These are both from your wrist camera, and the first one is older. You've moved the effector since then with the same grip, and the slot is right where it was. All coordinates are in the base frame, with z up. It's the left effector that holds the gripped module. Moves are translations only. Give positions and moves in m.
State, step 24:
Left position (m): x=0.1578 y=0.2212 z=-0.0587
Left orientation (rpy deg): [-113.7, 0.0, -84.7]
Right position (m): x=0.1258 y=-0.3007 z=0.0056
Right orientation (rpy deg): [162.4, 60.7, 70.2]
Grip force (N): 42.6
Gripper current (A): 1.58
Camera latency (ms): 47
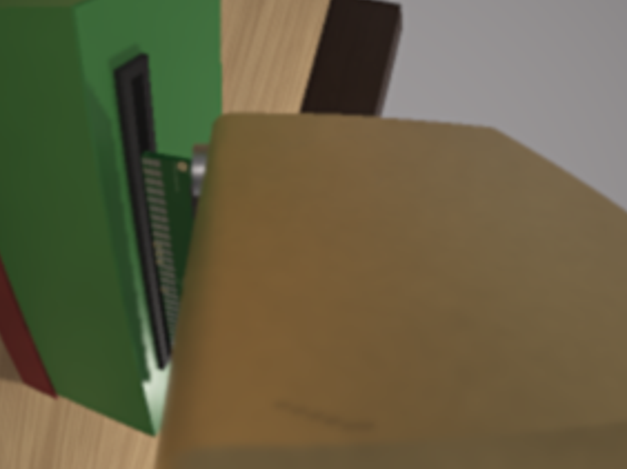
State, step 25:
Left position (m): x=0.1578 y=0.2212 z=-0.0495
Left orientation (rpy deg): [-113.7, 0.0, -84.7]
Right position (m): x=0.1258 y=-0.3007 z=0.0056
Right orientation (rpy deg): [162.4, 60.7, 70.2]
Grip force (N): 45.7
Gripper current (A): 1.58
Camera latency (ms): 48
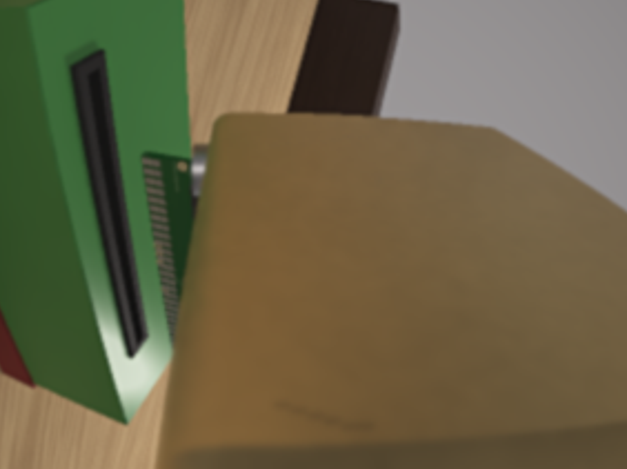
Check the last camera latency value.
48 ms
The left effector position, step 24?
x=0.1578 y=0.2212 z=-0.0587
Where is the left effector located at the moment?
x=0.1578 y=0.2212 z=-0.0495
